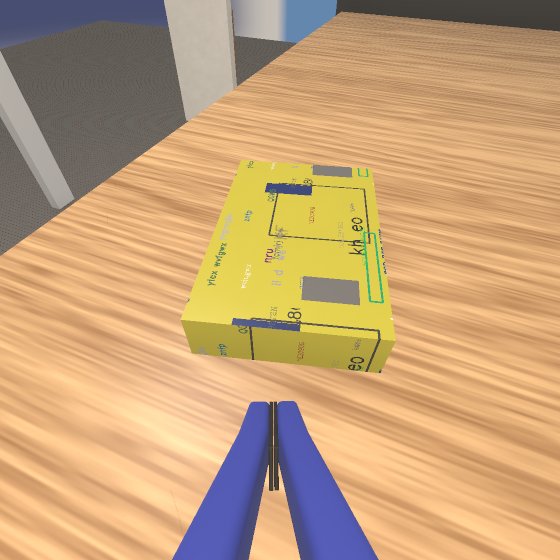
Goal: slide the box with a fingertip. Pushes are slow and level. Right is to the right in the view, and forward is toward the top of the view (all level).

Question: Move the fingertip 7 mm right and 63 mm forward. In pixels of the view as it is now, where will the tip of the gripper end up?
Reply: [288, 286]

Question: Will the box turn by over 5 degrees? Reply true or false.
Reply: false

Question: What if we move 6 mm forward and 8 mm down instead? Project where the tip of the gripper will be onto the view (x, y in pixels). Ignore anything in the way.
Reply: [273, 409]

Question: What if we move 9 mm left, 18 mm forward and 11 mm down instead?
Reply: [252, 383]
